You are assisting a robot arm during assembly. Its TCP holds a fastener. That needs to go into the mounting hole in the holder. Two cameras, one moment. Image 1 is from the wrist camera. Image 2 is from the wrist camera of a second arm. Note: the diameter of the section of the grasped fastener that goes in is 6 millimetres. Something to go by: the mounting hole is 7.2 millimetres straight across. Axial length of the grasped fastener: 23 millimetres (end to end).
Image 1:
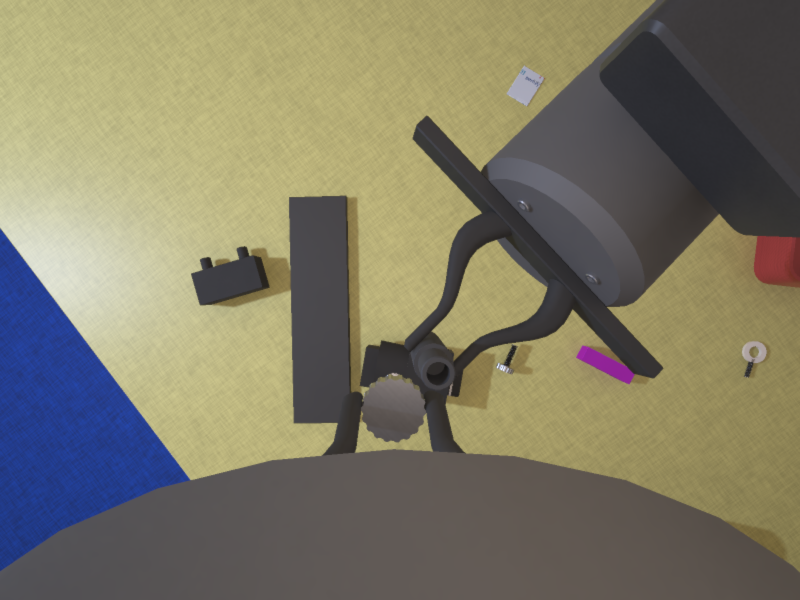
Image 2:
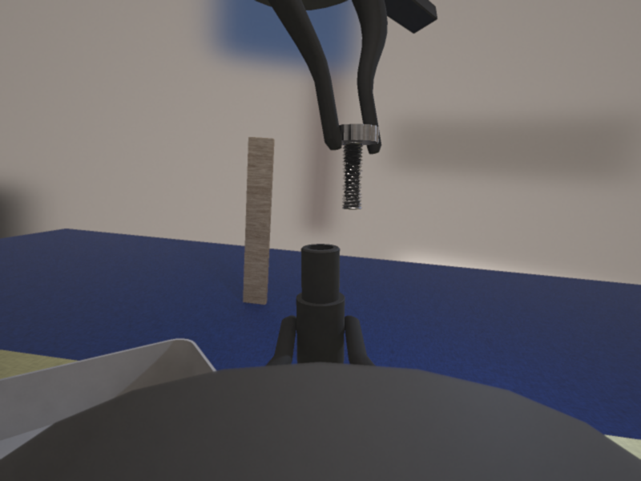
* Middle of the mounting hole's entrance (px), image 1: (438,373)
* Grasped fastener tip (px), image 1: (393,383)
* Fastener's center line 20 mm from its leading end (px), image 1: (393,406)
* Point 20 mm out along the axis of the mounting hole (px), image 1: (447,393)
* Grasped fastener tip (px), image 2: (351,208)
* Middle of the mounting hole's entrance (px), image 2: (320,247)
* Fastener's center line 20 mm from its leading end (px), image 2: (353,137)
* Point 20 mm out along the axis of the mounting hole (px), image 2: (320,171)
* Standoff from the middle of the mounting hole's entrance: 9.5 mm
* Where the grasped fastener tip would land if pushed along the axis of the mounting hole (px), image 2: (351,240)
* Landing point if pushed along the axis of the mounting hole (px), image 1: (393,375)
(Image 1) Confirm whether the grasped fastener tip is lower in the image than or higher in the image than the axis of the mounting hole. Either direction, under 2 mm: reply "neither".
neither
